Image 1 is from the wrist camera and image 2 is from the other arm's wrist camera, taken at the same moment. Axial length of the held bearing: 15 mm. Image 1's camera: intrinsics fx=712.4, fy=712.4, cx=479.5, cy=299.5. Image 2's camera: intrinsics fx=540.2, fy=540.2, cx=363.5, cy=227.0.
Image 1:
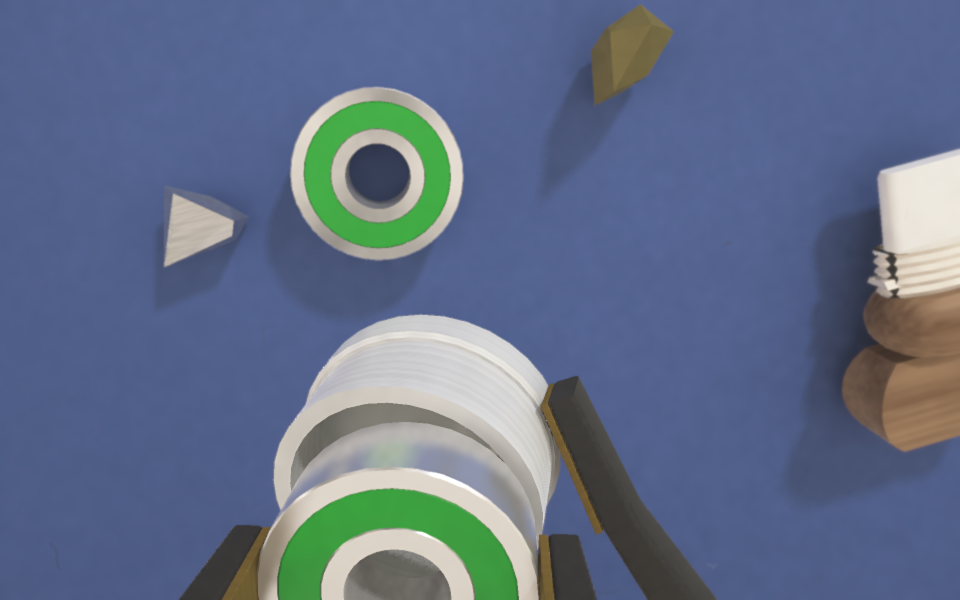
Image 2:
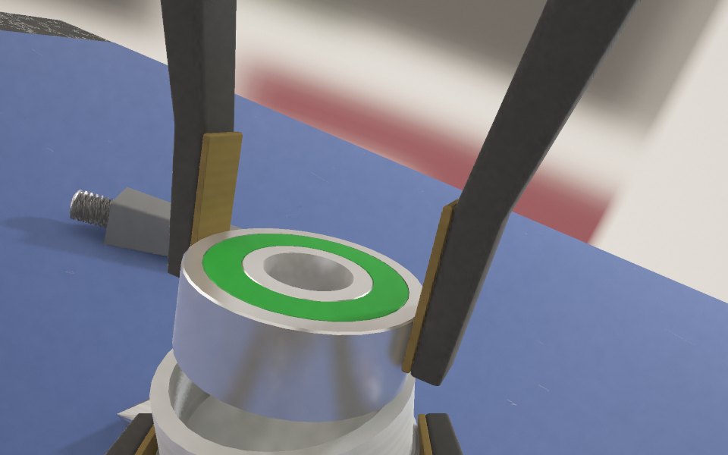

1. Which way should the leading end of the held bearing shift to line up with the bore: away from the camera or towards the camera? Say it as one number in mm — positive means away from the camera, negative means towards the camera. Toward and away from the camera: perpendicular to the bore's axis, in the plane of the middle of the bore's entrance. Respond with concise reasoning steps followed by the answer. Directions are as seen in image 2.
Image 2: leading end at (294, 345), bore at (286, 366)
Image 1: leading end at (410, 537), bore at (404, 505)
Let g be the gap along the axis, d the offset away from image 2's camera, and s the offset to the right in image 2
s ≈ 1.7 mm
In image 2 it looks 3.6 mm out along the axis: 0.81 g + 0.59 d - 0.01 s = 3.6
In image 1 it looks 4.2 mm out along the axis: 0.69 g - 0.42 d - 0.59 s = 4.2
Solving: g = 6.1 mm, d = -2.3 mm
So: 2.3
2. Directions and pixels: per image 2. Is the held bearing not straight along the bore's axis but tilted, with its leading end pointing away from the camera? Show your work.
If it were straight, the held bearing would be seen about 56° from end-on
It's seen about 60° from end-on
Its rear end leans 60 - 56 = 4° away from the camera, so its leading end points towards the camera
So: no
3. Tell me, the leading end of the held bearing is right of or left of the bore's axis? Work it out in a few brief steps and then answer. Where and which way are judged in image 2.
Leading end at (294, 345), bore at (286, 366)
Gap along the axis ≈ 6.1 mm
Pushed straight in, it lands at (296, 373)
Its miss has a component of 9.5 px right
Scale that way ≈ 5.49 px/mm
Offset = 9.5 / 5.49 = 1.7 mm
So: right
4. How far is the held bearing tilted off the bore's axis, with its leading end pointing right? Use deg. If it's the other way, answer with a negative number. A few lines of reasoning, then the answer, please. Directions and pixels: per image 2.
Leading end at (294, 345)
10 mm back along its center line: (304, 294)
If it were straight, that would be at (291, 296)
The difference has a component of 12.4 px right
At about 5.86 px/mm, that's 12.4 / 5.86 = 2.1 mm
Its rear end leans asin(2.1 / 10) = 12° that way, so its leading end points left
So: -12
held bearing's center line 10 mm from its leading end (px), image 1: (401, 576)
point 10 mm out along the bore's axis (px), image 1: (387, 547)
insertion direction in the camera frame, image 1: [0.18, -0.41, 0.89]
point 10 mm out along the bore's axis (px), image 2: (283, 320)
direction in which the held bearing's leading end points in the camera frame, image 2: [-0.20, 0.94, 0.29]
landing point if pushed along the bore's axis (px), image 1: (419, 512)
